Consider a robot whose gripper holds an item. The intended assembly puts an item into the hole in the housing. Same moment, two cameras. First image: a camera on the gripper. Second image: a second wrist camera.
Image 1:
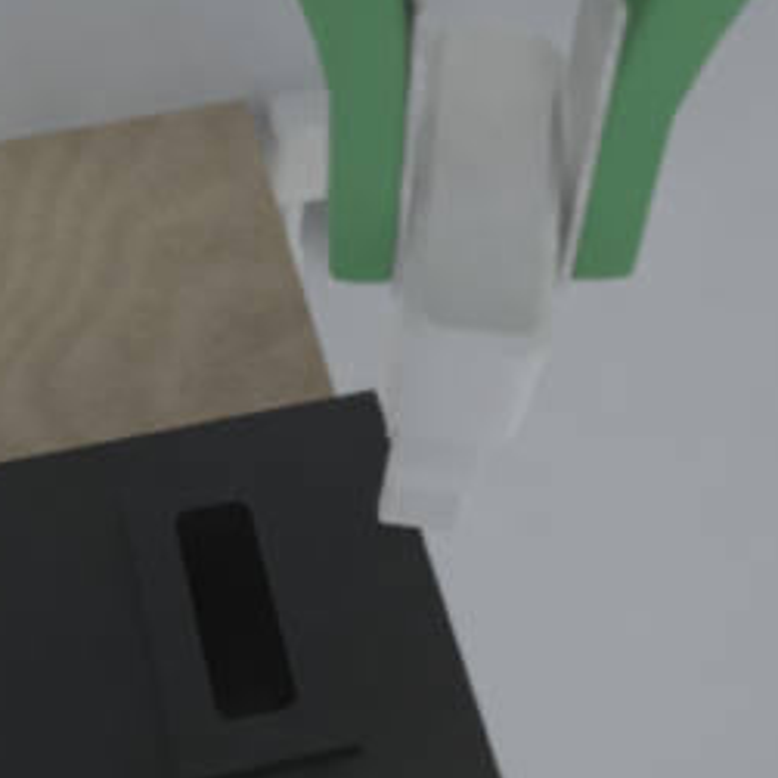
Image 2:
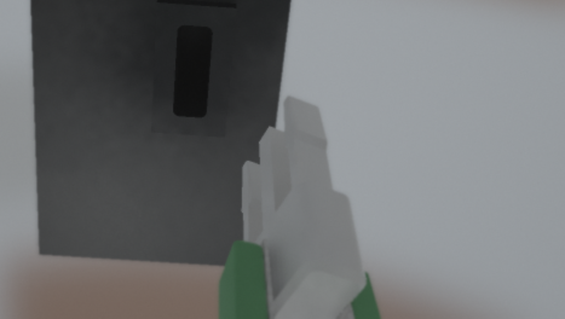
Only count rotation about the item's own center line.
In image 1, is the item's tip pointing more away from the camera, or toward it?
Away

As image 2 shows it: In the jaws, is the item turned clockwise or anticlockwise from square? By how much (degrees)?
Clockwise, 7.8 degrees

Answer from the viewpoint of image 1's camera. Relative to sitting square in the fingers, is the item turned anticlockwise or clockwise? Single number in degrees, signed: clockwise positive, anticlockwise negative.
+7.8

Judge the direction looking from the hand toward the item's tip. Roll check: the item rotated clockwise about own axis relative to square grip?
Yes

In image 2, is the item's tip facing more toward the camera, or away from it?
Away

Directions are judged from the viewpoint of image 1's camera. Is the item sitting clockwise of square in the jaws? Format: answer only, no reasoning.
Yes
